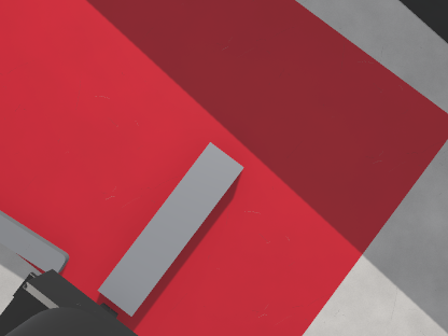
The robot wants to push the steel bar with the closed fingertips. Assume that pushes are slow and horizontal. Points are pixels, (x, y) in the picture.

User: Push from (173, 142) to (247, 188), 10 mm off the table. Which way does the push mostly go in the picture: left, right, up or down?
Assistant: right

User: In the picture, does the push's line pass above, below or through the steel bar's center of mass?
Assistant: Above it

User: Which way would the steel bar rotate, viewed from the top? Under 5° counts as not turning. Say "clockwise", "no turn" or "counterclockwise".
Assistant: clockwise
